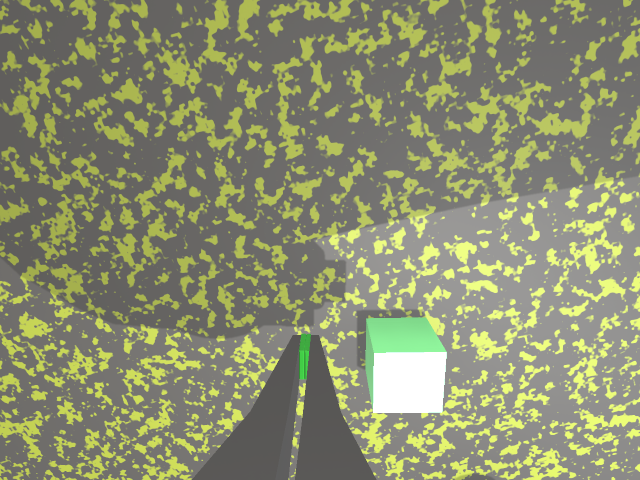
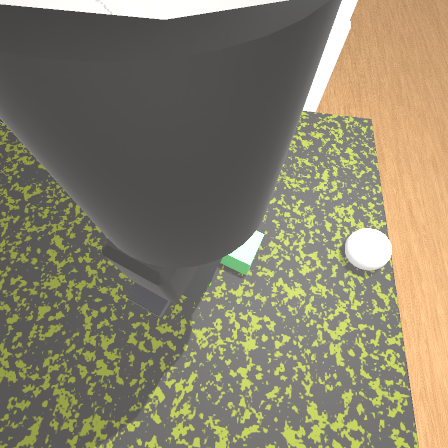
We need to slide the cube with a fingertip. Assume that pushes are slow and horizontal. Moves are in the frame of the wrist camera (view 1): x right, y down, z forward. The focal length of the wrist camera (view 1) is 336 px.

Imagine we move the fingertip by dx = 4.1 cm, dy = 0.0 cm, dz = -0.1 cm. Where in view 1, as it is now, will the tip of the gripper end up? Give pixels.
(387, 347)

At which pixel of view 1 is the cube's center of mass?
(401, 362)

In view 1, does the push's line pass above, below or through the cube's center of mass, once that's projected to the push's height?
Above it

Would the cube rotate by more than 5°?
Yes

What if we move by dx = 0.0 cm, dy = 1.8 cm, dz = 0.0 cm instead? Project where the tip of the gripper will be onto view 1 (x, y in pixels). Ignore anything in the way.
(306, 382)

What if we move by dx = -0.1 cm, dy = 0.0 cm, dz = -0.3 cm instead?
(304, 348)

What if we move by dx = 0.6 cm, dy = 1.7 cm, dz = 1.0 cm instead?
(318, 372)

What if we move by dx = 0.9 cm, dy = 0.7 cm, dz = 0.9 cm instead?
(324, 353)
